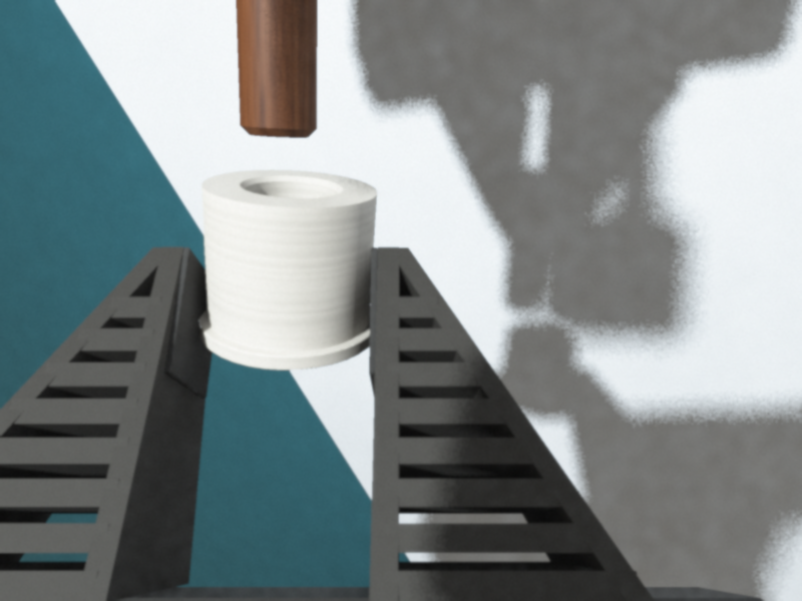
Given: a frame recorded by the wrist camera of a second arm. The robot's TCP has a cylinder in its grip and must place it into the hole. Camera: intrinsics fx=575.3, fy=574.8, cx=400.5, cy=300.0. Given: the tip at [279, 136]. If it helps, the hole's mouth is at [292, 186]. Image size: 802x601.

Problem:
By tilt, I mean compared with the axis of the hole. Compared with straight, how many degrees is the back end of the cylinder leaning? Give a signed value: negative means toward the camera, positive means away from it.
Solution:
+5°
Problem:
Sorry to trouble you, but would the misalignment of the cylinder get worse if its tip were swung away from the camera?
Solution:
No
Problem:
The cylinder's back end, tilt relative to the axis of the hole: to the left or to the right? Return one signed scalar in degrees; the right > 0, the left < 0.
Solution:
-1
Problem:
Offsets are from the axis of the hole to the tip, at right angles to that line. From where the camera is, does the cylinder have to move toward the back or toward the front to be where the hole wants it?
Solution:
front
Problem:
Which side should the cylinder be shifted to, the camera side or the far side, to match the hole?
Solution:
The camera side, 12.5 mm.
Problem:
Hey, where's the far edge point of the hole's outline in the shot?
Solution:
[291, 177]
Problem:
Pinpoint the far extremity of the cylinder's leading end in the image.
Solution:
[279, 135]
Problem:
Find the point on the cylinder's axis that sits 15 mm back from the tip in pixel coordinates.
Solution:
[277, 40]
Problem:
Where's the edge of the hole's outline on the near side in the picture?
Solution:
[292, 196]
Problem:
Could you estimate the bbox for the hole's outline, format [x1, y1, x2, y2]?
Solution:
[244, 176, 338, 197]
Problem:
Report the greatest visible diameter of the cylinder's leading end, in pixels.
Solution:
59 px
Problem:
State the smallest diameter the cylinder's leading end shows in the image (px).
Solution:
3 px
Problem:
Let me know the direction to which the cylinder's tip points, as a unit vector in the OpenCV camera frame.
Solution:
[-0.05, 0.95, 0.31]
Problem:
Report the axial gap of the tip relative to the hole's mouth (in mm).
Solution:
5.7 mm
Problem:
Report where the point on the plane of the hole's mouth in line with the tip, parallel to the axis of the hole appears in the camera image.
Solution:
[279, 170]
